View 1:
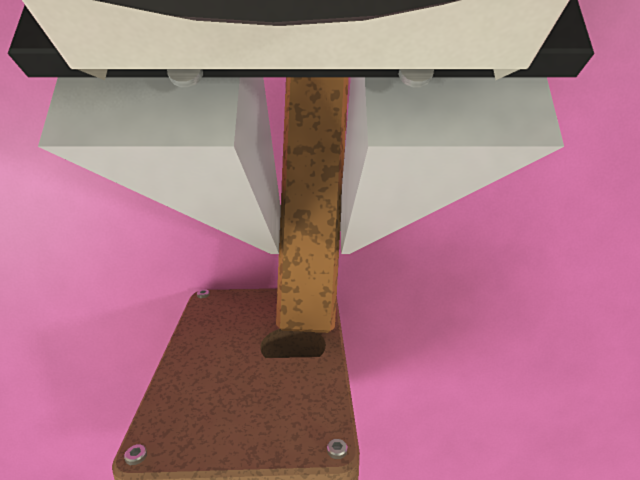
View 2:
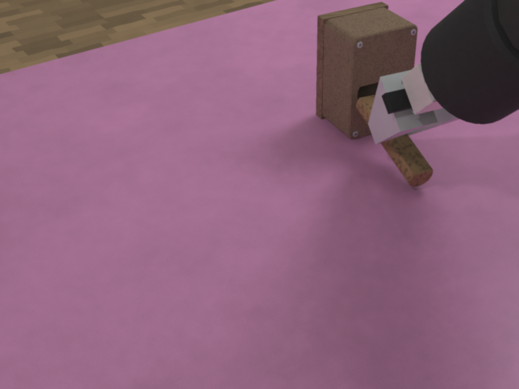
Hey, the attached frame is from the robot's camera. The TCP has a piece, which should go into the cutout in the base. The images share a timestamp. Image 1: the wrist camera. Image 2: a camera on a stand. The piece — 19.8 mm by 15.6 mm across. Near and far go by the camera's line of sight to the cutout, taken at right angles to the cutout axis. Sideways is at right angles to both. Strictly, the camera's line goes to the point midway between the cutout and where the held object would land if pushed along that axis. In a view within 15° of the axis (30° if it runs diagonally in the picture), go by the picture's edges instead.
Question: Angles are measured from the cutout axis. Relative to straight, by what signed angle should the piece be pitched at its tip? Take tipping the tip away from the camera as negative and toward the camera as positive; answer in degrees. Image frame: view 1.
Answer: -16°
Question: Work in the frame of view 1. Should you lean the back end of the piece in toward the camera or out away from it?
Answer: toward
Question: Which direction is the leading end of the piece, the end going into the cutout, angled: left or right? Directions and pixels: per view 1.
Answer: left
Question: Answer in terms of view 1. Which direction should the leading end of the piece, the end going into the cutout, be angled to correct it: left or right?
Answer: right
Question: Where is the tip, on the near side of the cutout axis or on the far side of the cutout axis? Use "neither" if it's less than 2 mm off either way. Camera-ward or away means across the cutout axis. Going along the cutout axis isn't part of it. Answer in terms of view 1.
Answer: Far side
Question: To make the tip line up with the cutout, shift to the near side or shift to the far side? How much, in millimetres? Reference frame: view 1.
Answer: Near side, 4 mm
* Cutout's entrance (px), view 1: (293, 345)
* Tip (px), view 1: (305, 327)
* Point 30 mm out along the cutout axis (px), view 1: (291, 262)
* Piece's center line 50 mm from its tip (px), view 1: (312, 177)
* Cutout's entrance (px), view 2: (369, 92)
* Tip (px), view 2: (366, 100)
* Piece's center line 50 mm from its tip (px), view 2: (398, 144)
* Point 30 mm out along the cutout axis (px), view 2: (391, 108)
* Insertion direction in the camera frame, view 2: [-0.44, -0.50, 0.75]
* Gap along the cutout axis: 4 mm
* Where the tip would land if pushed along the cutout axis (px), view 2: (364, 98)
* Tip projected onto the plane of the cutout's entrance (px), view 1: (305, 336)
